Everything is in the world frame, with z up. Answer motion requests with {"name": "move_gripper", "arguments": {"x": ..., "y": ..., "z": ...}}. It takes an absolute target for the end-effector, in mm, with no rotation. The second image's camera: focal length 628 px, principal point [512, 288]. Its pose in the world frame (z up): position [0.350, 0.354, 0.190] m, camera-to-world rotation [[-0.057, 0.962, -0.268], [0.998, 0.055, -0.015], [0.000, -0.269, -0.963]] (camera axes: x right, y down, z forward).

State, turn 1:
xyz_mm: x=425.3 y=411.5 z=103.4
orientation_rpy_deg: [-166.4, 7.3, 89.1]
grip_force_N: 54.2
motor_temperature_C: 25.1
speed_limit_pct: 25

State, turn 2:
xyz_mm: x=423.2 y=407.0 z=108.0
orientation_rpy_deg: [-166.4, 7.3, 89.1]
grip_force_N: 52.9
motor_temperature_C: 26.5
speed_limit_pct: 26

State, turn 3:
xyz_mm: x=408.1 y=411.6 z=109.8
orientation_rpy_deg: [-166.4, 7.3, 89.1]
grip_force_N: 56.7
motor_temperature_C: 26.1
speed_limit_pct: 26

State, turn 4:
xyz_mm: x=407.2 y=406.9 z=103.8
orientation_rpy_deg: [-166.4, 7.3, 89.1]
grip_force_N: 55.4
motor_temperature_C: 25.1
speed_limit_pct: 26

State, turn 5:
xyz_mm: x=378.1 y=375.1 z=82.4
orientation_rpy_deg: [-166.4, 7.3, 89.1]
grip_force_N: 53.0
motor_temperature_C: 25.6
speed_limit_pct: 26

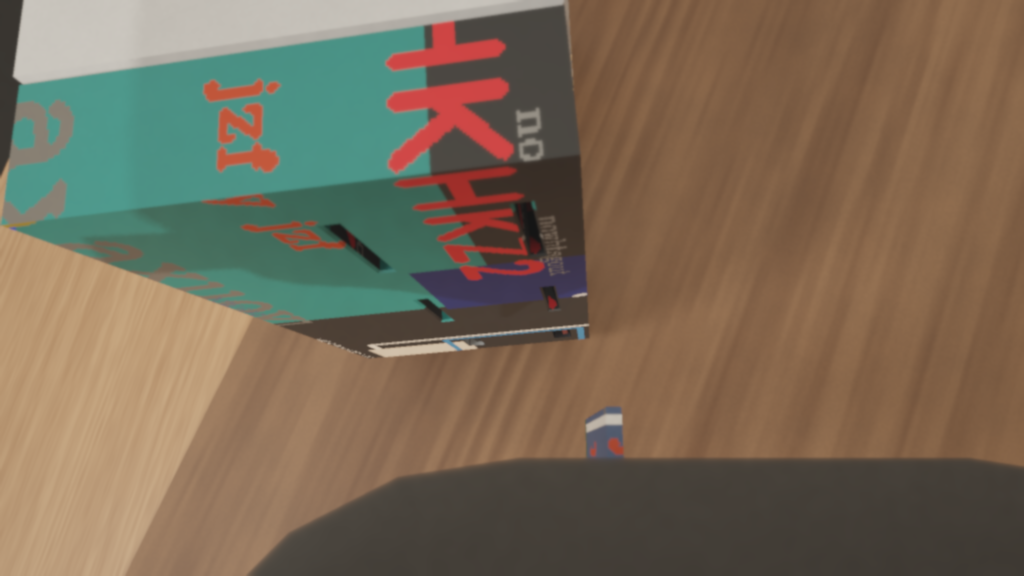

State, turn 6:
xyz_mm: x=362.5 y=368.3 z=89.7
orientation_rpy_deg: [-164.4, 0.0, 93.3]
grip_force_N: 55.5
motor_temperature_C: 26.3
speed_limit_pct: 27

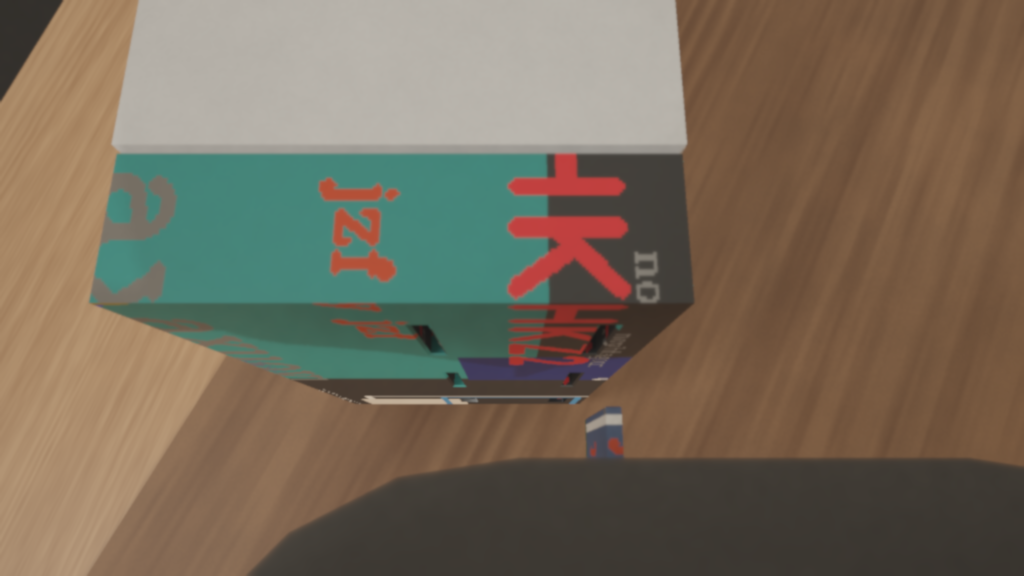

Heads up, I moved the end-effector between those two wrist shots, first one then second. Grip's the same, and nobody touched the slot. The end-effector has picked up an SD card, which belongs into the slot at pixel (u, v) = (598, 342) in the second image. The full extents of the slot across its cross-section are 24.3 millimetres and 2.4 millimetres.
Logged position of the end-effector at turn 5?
x=378.1 y=375.1 z=82.4

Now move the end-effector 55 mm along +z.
{"name": "move_gripper", "arguments": {"x": 362.5, "y": 368.3, "z": 144.7}}
